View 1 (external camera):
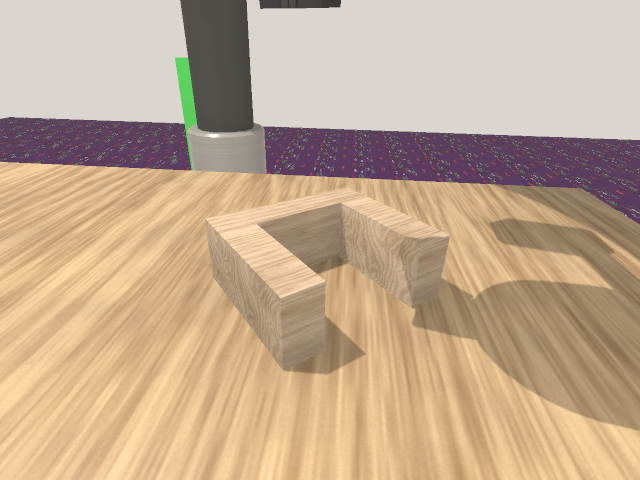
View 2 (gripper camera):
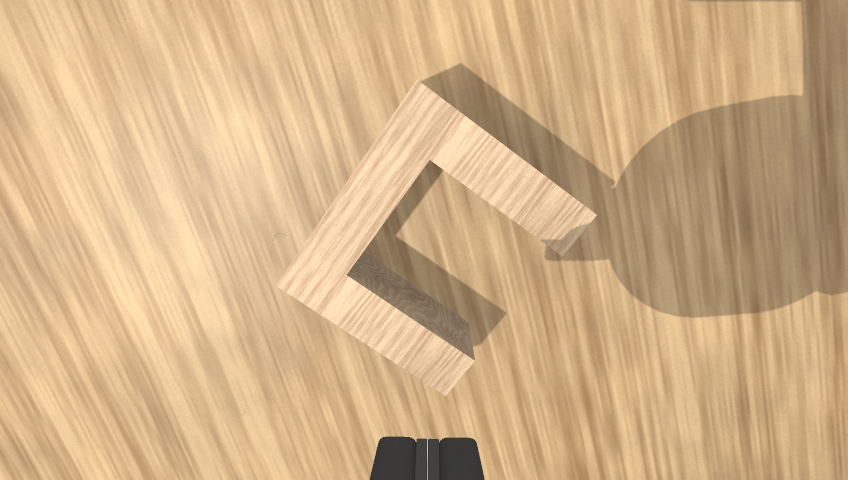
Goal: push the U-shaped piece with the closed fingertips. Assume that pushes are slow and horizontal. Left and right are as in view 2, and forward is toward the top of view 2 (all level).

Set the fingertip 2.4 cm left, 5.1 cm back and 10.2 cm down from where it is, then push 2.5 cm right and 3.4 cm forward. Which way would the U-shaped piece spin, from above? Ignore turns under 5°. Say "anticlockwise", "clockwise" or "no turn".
anticlockwise
